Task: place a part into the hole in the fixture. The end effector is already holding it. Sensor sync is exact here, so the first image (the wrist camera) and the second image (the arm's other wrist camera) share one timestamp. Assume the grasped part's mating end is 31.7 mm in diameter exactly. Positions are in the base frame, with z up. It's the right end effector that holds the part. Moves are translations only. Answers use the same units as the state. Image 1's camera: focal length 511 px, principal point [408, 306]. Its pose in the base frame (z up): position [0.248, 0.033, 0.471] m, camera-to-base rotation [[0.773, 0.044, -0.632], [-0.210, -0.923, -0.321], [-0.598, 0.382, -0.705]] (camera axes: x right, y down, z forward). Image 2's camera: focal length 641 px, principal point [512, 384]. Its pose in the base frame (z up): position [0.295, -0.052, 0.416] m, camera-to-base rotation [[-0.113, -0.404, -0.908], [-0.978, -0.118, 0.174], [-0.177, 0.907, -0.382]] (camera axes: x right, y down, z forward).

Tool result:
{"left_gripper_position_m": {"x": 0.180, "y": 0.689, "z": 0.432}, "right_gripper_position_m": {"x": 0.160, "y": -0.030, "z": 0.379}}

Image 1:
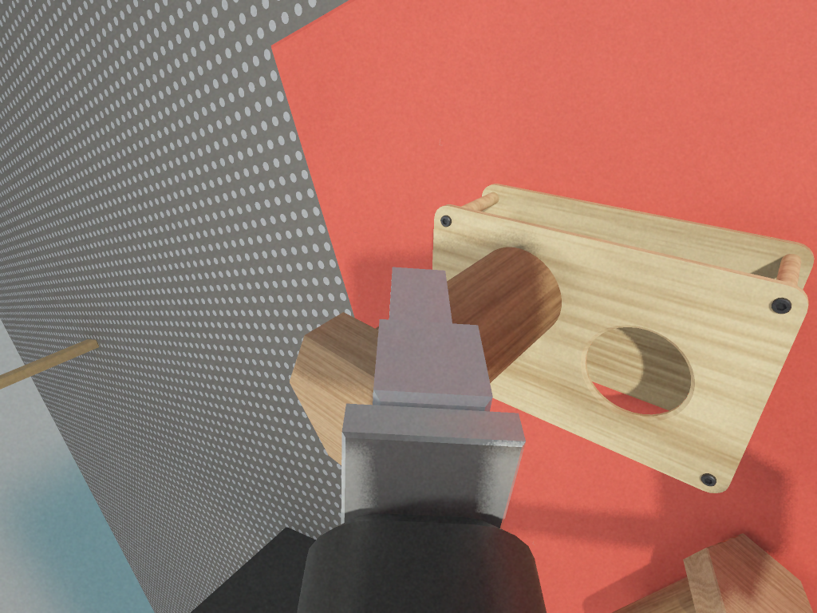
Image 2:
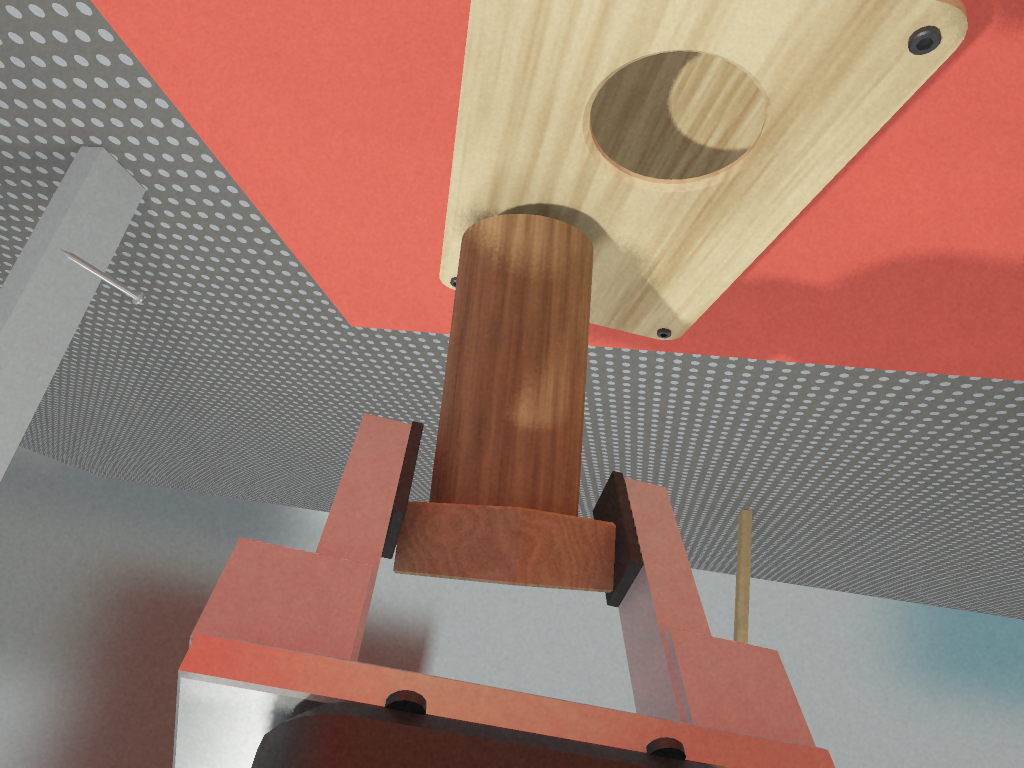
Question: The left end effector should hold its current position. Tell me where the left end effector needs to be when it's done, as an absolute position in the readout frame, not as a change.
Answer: {"x": 0.180, "y": 0.689, "z": 0.432}
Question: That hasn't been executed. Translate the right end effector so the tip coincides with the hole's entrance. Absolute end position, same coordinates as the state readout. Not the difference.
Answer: {"x": 0.193, "y": -0.060, "z": 0.373}
